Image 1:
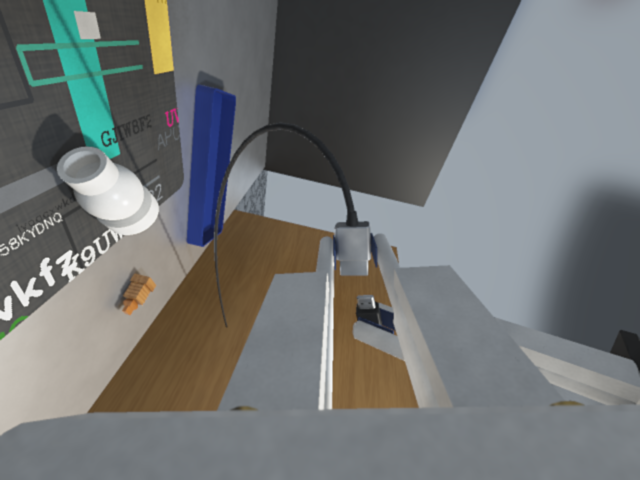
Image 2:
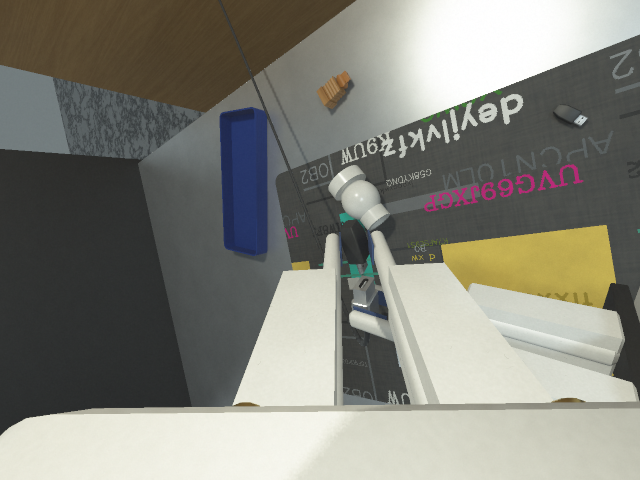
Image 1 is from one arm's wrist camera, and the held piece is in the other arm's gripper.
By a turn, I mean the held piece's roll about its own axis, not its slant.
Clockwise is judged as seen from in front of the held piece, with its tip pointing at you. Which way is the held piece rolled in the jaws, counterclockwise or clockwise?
counterclockwise
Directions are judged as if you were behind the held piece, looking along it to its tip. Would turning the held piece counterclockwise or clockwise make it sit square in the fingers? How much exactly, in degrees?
counterclockwise, 24°
